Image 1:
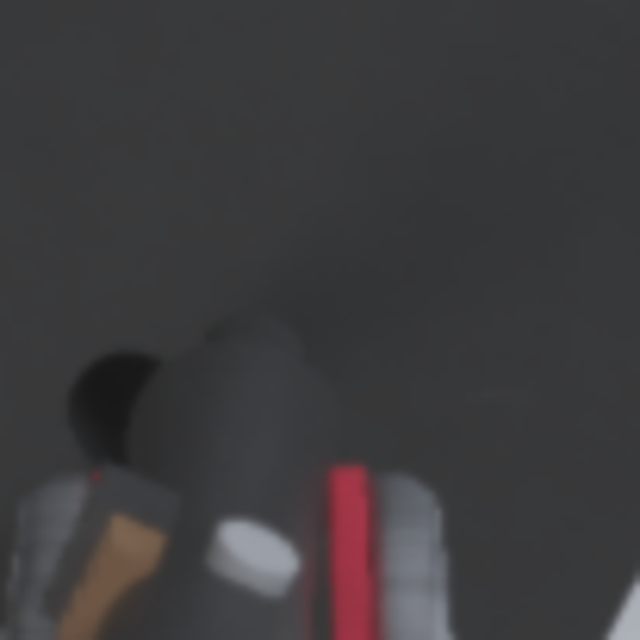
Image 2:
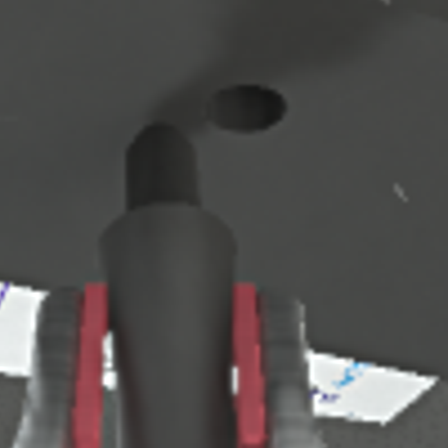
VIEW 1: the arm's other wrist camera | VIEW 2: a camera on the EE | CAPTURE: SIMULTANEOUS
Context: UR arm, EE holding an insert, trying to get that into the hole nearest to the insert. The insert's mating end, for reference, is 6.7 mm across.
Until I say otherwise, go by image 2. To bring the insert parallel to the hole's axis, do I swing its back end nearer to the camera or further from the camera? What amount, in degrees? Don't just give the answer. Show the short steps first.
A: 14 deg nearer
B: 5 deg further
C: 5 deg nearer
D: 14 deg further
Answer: If it were straight, the insert would be seen about 57° from end-on
It's seen about 43° from end-on
Its back end leans 57 - 43 = 14° nearer to the camera, so its tip points further from the camera
So: D

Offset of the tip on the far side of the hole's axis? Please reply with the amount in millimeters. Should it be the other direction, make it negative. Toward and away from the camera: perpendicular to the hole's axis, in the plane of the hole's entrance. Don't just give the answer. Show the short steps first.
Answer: Tip at [159, 139], hole at [245, 110]
Gap along the axis ≈ 0.6 mm
Pushed straight in, it lands at [159, 134]
Its miss has a component of 22.4 px further from the camera
Scale that way ≈ 6.05 px/mm
Offset = 22.4 / 6.05 = 3.7 mm
So: +3.7

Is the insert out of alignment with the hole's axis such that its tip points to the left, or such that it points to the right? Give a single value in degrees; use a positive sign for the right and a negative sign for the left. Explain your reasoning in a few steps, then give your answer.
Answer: Tip at [159, 139]
30 mm back along its center line: [174, 390]
If it were straight, that would be at [162, 435]
The difference has a component of 14.2 px to the right
At about 12.02 px/mm, that's 14.2 / 12.02 = 1.2 mm
Its back end leans asin(1.2 / 30) = 2° that way, so its tip points to the left
So: -2
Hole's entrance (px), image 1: [128, 412]
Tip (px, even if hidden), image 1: [254, 349]
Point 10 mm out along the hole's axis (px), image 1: [114, 440]
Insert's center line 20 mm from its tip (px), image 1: [231, 483]
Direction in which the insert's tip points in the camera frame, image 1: [0.04, -0.41, 0.91]
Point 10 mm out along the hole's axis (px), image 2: [249, 203]
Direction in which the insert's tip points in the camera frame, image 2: [-0.04, -0.71, 0.70]
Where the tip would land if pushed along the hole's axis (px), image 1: [254, 348]
